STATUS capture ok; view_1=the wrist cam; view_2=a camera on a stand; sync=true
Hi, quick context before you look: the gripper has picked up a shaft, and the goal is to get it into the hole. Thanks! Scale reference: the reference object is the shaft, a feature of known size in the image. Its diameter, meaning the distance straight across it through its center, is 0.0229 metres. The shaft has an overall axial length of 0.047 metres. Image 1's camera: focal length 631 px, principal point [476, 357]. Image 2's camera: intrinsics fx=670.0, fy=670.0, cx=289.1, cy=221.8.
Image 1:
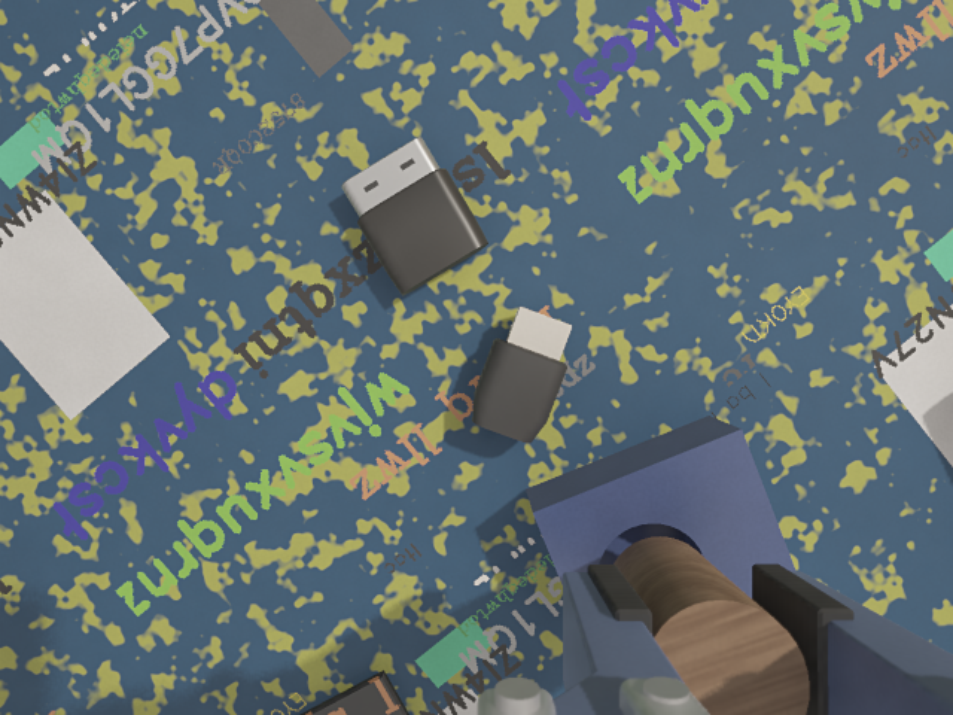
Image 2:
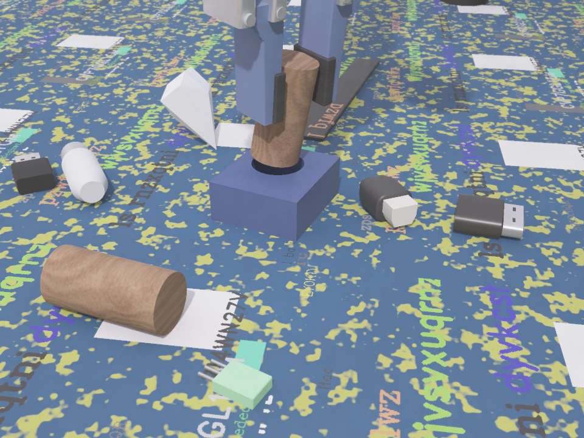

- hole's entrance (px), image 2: [277, 163]
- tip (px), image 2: [274, 154]
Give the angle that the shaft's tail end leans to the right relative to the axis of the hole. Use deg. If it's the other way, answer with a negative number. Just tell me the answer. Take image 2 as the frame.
10
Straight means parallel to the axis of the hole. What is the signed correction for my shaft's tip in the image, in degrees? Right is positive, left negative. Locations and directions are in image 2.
10°
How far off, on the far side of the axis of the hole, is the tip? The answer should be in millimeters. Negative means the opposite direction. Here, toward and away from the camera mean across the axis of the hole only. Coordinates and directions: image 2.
0
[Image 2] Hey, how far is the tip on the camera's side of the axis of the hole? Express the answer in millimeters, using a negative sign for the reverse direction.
0
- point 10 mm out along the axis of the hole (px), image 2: [277, 143]
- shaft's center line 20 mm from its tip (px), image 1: [682, 621]
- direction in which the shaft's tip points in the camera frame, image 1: [0.10, 0.08, 0.99]
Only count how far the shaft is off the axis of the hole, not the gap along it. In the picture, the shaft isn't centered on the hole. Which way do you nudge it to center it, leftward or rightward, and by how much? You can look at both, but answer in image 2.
Rightward, 1 mm
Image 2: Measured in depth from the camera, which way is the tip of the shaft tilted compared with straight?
Away from the camera
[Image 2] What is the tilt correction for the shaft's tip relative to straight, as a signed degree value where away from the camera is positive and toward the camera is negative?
-3°
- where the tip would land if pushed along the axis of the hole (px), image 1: [656, 582]
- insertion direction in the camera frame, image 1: [0.00, -0.06, 1.00]
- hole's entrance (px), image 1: [652, 577]
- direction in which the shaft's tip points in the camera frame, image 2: [-0.18, 0.82, 0.55]
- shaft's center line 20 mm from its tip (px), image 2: [282, 115]
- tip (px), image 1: [661, 590]
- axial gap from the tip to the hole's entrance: 4 mm
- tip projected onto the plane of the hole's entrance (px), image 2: [274, 162]
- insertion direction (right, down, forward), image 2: [-0.01, 0.85, 0.52]
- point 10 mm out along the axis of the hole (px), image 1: [665, 597]
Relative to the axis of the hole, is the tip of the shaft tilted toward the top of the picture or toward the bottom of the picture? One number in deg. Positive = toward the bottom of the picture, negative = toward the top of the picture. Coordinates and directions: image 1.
8
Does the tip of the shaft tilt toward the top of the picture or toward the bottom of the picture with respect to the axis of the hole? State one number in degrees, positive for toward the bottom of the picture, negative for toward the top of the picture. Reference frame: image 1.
8
